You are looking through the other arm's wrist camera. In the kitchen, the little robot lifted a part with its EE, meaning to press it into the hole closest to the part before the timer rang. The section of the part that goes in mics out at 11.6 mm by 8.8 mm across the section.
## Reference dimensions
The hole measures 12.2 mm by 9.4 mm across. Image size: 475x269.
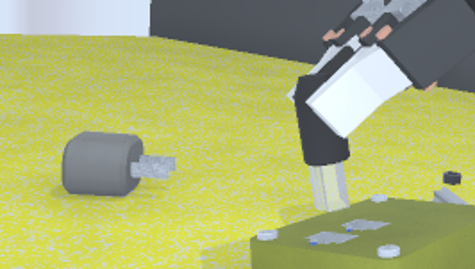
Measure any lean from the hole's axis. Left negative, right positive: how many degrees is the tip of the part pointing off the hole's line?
6°
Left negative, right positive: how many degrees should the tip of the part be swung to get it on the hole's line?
-6°
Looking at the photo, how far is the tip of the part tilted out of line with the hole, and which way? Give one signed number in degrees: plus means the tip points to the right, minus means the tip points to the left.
6°
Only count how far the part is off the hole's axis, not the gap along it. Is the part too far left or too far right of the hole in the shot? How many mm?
Right, 1.3 mm
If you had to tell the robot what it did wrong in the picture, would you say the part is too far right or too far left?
I'd say it's too far right.
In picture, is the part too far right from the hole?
Yes
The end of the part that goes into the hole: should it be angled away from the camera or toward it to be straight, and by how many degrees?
Toward the camera, 5°
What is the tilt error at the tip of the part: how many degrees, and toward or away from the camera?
5° away from the camera
